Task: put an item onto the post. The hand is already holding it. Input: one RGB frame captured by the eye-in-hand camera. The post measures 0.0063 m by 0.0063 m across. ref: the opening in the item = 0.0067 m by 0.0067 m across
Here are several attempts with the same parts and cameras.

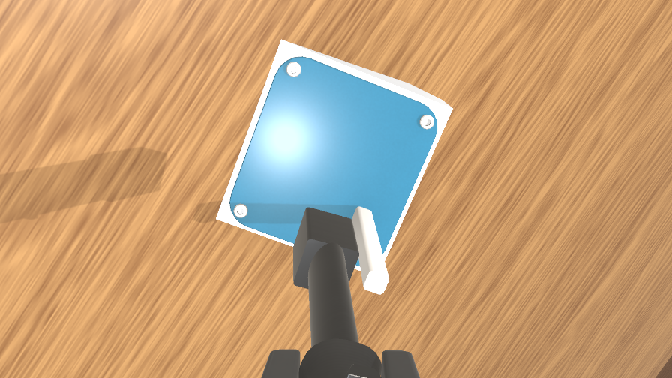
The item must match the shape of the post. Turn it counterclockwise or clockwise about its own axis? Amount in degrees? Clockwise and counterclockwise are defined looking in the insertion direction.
3.9° clockwise
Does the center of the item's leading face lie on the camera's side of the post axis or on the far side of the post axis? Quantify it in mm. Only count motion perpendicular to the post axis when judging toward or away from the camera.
20.4 mm to the camera's side
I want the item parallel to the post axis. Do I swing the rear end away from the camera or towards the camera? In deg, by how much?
4.9° towards
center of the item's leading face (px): (322, 233)
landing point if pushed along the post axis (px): (322, 223)
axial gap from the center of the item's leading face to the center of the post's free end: 8.3 mm

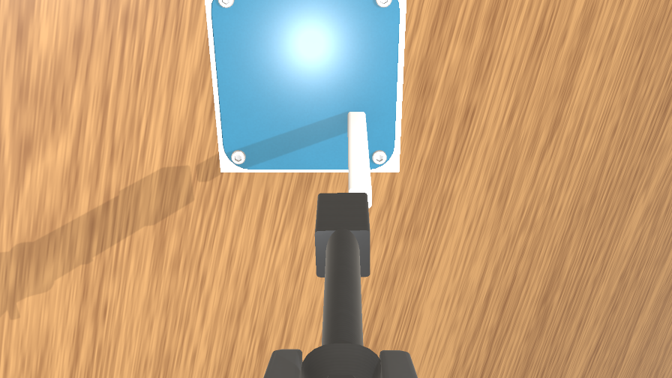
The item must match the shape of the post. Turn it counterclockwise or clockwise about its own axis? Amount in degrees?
0.8° clockwise
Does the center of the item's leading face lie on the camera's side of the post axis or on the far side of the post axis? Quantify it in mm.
0.6 mm to the far side
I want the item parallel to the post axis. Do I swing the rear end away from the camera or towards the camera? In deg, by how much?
0.0°
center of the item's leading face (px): (342, 214)
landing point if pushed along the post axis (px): (343, 203)
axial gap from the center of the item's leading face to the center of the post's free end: 6.3 mm

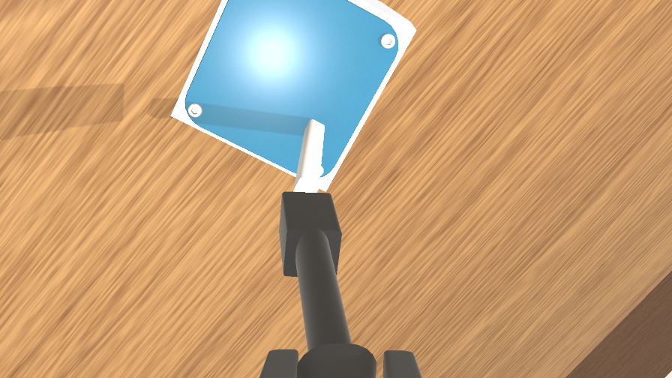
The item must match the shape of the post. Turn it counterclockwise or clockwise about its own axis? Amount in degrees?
21.8° clockwise
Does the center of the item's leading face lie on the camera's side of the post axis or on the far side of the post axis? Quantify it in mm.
2.5 mm to the camera's side
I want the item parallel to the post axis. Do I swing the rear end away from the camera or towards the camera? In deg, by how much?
3.5° towards
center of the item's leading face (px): (305, 213)
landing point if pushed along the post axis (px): (309, 183)
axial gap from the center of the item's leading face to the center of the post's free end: 21.0 mm

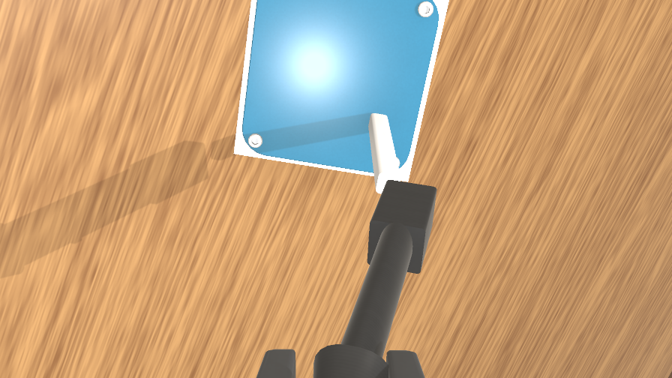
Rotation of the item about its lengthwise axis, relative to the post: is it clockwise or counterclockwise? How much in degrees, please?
6.6° counterclockwise
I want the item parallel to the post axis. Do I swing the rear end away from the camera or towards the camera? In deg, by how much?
5.1° towards
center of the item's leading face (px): (409, 204)
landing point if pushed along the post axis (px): (405, 184)
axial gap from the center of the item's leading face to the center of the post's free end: 13.2 mm

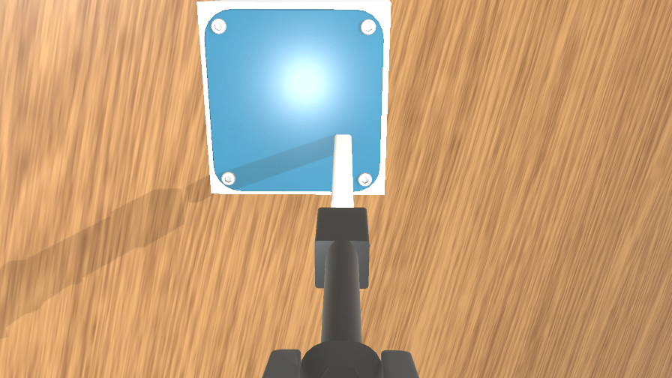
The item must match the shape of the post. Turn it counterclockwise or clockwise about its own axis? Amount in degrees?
0.0°
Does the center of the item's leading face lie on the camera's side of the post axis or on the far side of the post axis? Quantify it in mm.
0.0 mm
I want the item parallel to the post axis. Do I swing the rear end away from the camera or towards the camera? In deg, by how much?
0.0°
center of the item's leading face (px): (342, 229)
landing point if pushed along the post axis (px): (342, 211)
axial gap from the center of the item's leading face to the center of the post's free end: 11.2 mm

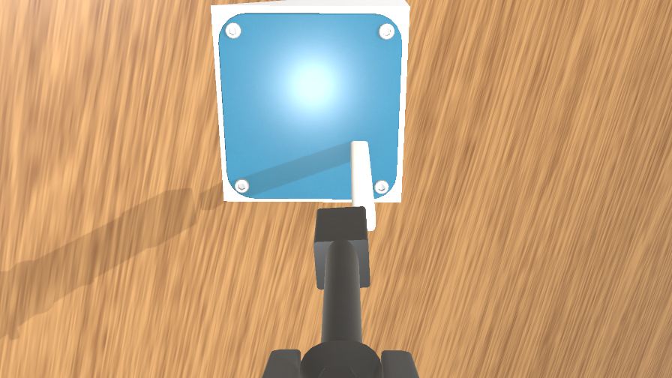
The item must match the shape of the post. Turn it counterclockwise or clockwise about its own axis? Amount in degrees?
3.7° clockwise
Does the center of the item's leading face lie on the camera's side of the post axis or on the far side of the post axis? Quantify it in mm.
0.7 mm to the camera's side
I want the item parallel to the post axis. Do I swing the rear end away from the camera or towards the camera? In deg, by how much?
0.0°
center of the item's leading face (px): (342, 229)
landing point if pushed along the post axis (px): (342, 220)
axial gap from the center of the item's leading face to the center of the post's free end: 5.2 mm

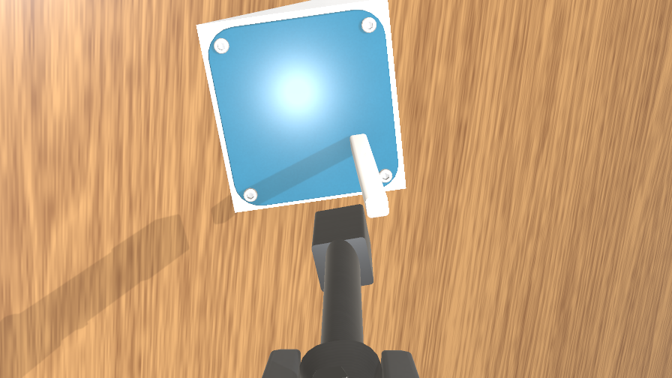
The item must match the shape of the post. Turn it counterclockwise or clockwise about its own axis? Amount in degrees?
3.7° clockwise
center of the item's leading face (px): (343, 229)
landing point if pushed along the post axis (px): (340, 211)
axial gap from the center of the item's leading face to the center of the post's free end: 11.8 mm
